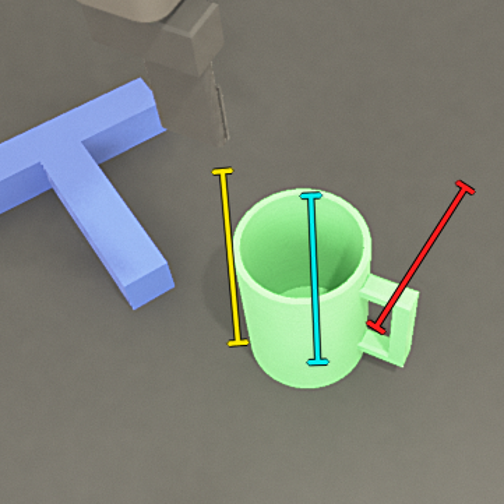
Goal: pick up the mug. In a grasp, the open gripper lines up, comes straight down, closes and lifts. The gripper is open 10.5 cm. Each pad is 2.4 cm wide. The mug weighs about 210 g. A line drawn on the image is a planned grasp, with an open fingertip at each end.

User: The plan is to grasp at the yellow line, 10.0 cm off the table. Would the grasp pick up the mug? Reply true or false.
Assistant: false
